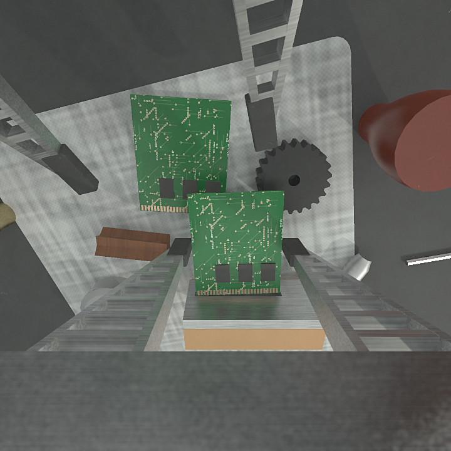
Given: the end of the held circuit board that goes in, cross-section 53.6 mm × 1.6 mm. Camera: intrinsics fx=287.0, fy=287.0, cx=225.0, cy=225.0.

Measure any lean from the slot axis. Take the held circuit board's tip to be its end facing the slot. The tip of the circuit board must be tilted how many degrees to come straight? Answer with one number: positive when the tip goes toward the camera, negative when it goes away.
-5°
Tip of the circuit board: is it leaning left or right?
Right.
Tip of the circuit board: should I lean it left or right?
Left.
